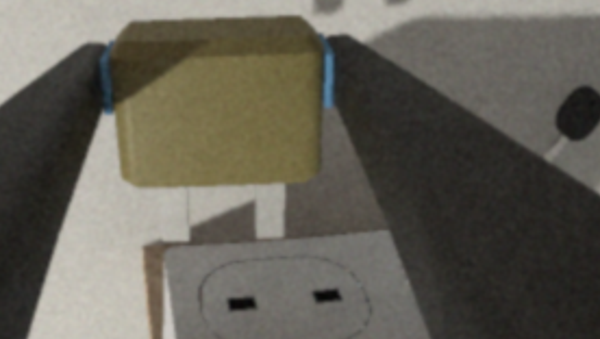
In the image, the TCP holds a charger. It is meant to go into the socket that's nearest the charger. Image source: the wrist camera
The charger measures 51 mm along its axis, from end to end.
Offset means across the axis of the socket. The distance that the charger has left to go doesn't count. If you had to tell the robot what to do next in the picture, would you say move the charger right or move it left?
I'd say move it right.
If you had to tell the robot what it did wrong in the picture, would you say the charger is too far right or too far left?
I'd say it's too far left.
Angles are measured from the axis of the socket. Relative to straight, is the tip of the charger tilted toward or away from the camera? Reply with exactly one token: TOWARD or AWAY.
TOWARD
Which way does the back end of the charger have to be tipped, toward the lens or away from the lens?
Toward the lens
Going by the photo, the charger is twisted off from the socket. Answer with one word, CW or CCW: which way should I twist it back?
CCW
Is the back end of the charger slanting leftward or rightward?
It slants leftward.
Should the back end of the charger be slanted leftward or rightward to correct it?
It should be slanted rightward.
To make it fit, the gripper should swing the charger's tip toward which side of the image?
Left
